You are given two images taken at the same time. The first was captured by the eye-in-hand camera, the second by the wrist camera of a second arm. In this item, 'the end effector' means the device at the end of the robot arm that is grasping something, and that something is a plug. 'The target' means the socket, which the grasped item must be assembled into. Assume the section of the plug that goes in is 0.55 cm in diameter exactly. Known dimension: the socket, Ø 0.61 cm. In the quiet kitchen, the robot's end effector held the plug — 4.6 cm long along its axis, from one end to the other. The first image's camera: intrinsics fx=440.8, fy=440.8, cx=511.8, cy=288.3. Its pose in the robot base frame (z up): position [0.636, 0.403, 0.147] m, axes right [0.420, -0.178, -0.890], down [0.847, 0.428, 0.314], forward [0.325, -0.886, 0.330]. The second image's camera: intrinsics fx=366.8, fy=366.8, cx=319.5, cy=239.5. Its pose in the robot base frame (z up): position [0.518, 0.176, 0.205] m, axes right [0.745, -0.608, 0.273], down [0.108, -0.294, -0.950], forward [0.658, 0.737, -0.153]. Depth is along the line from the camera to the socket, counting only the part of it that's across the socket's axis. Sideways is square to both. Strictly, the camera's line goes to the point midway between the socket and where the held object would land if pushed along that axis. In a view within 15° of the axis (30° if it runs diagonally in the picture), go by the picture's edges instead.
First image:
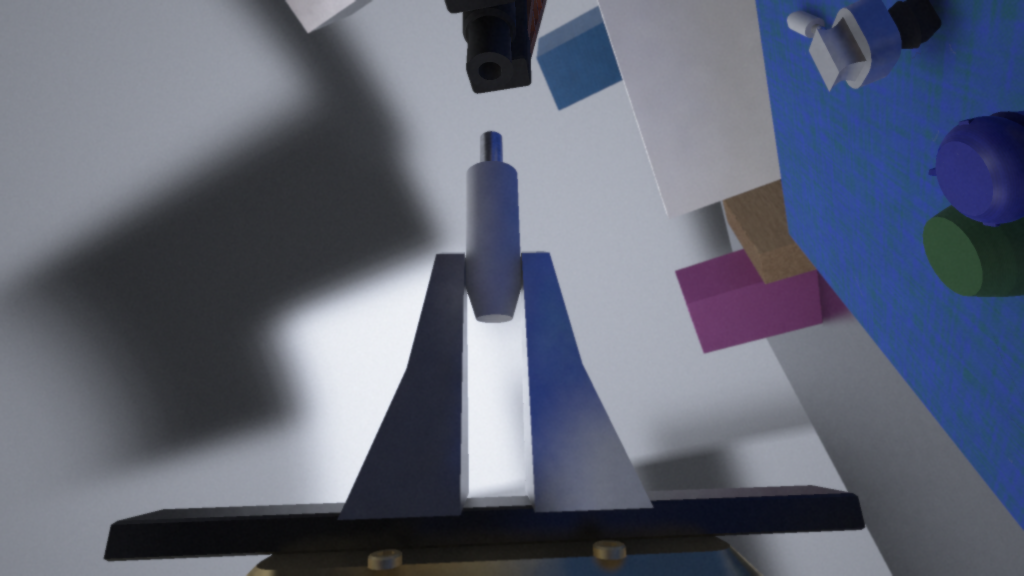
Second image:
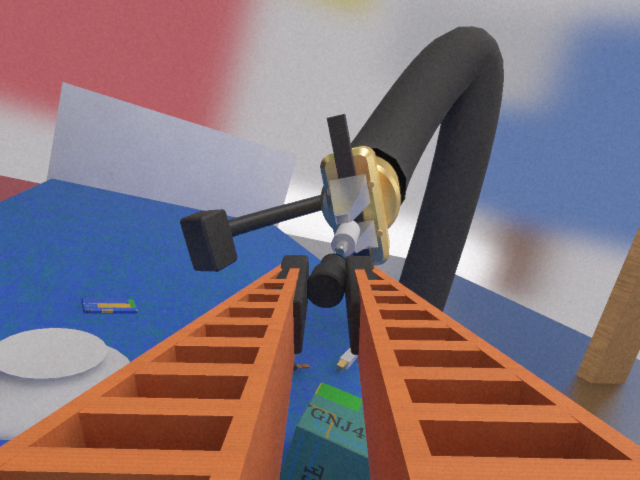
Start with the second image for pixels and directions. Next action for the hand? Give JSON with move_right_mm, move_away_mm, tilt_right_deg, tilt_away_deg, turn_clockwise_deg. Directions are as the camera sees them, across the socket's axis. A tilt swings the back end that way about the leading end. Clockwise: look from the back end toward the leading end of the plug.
{"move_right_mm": 0.0, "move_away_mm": 0.0, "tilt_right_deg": 0, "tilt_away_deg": 0, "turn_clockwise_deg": 0}
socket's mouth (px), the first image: (490,71)
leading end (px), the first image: (491,135)
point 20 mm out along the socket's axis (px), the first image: (491,137)
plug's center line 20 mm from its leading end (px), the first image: (492,210)
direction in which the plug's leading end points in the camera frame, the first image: [-0.03, -0.95, 0.30]
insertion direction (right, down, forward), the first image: [-0.03, -0.95, 0.30]
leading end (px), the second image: (340,252)
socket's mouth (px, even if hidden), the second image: (334,266)
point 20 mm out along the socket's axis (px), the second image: (340,251)
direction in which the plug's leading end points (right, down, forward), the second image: [-0.18, 0.28, -0.94]
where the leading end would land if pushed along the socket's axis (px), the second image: (334,266)
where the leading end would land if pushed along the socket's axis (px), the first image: (490,71)
